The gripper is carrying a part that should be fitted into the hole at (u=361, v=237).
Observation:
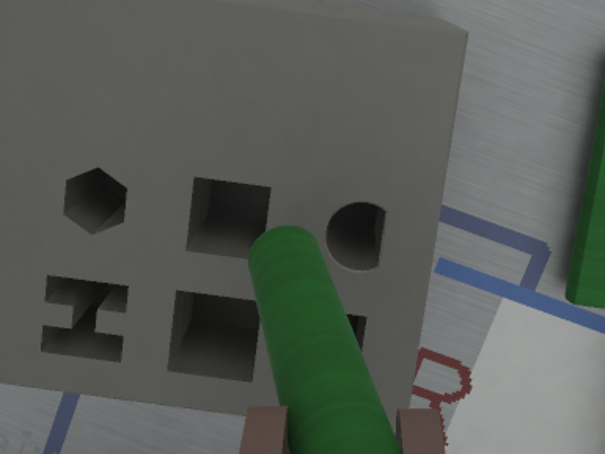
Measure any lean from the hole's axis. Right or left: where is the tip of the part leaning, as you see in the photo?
left
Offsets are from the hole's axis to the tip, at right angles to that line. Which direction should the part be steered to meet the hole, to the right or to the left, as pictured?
It should be steered to the right.
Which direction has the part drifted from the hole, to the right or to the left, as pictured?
It has drifted to the left.
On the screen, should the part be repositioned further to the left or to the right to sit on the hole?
It should be repositioned further to the right.
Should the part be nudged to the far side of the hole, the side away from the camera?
No
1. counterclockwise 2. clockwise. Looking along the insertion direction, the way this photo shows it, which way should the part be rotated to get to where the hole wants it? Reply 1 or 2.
1
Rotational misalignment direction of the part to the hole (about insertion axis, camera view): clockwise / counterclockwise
clockwise
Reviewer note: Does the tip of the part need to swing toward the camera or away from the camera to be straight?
The tip needs to swing 9.2° away from the camera.
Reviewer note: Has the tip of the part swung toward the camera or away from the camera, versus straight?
The tip has swung 9.2° toward the camera.
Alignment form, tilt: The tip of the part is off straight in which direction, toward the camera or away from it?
The tip is off straight by 9.2° toward the camera.
